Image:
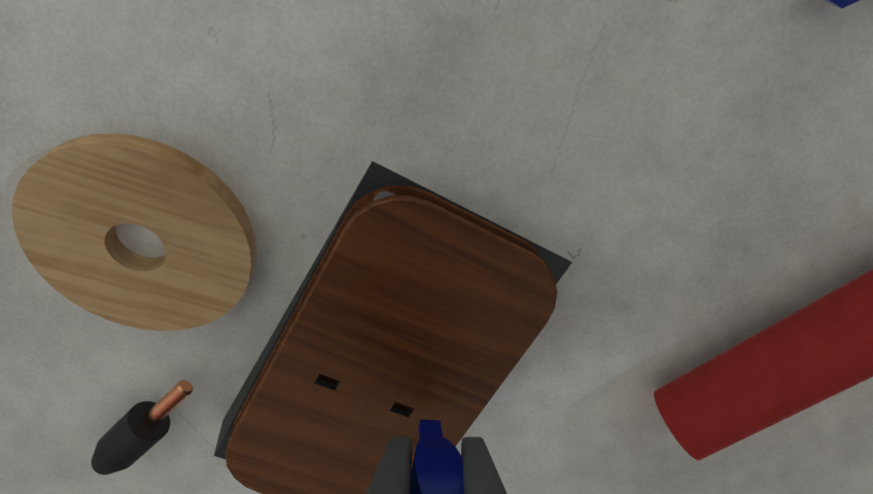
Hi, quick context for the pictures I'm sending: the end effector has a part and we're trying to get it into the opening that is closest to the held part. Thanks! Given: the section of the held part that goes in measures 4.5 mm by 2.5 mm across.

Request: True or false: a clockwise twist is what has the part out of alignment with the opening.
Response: False

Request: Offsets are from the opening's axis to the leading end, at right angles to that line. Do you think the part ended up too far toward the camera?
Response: No

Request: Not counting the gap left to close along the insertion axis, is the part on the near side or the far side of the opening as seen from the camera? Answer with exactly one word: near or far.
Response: far

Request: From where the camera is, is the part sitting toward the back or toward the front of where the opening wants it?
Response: back

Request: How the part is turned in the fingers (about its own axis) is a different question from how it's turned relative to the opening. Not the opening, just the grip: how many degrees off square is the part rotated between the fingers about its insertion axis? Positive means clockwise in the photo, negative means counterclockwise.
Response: 10°

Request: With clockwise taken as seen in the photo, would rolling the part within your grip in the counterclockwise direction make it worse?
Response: No

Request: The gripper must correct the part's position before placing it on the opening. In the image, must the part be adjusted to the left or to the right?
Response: To the left

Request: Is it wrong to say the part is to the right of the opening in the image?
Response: No
